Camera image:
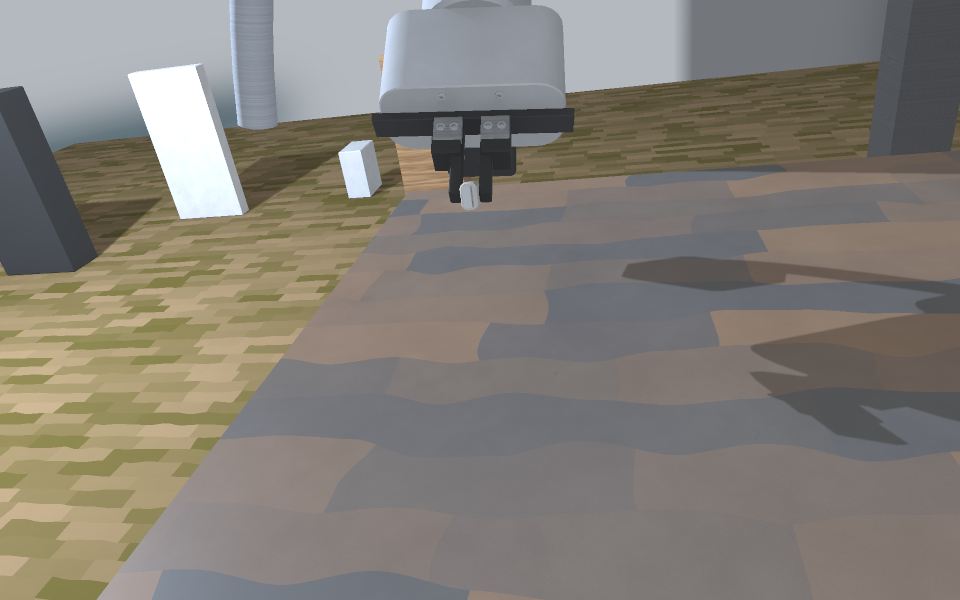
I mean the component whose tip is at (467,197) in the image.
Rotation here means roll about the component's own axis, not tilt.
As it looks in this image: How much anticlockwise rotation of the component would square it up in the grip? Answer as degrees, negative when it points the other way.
-6

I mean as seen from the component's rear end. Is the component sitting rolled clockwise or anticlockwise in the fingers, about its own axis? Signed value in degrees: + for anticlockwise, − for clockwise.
-6
